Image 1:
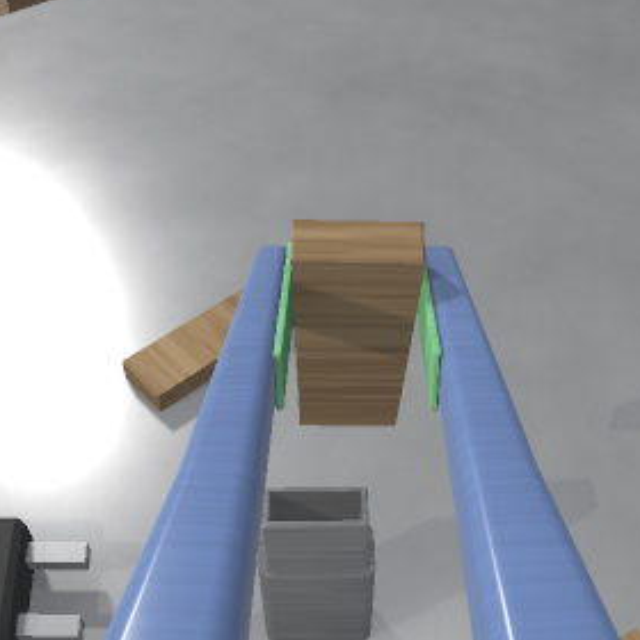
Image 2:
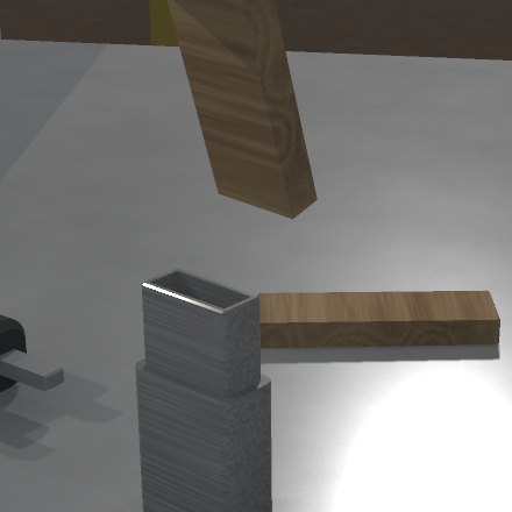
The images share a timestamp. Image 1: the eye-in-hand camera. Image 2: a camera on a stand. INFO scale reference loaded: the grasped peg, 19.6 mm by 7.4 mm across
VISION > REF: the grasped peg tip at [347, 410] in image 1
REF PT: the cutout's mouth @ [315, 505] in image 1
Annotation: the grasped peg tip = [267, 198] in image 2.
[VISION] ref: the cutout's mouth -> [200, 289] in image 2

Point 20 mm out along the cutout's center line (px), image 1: [313, 449]
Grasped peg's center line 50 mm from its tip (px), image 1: [355, 288]
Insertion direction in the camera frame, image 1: [-0.01, 0.77, 0.64]
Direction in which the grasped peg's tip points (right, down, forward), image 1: [-0.02, 0.55, 0.84]
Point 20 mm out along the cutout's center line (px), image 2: [197, 193]
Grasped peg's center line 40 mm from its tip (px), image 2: [223, 12]
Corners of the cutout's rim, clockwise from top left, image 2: [149, 282], [177, 270], [251, 296], [224, 308]
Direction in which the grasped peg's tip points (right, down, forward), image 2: [0.12, 0.77, 0.63]
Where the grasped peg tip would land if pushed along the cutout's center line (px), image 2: [268, 280]
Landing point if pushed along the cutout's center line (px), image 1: [346, 460]
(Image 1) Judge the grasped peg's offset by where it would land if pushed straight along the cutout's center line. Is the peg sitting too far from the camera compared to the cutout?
Yes
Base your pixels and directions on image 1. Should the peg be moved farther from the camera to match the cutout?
No
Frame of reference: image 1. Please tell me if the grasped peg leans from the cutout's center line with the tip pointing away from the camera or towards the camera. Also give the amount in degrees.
Away, 17 deg
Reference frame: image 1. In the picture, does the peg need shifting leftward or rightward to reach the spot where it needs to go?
It needs shifting leftward.
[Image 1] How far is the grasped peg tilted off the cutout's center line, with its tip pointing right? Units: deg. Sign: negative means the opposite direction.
0
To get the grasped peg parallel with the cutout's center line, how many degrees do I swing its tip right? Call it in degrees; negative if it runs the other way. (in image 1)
0
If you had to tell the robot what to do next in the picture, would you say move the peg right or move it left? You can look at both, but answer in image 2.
I'd say move it left.
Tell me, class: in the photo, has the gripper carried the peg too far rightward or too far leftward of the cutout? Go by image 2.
It has carried it too far rightward.
